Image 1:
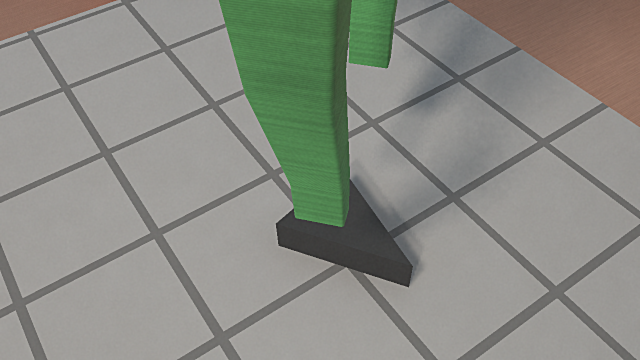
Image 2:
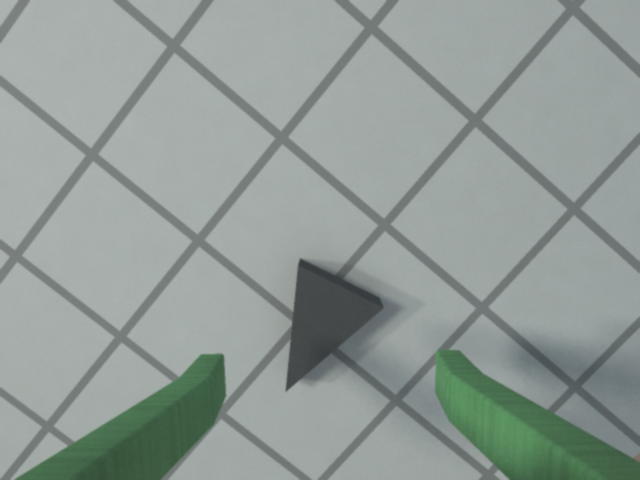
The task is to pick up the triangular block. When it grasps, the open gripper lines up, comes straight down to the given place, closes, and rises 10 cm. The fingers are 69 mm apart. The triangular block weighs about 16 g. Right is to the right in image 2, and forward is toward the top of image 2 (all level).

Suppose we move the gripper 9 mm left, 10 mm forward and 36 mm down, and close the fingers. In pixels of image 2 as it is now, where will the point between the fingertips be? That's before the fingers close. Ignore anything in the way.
[305, 312]

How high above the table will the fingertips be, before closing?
29 mm

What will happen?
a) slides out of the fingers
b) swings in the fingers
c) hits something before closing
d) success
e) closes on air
e
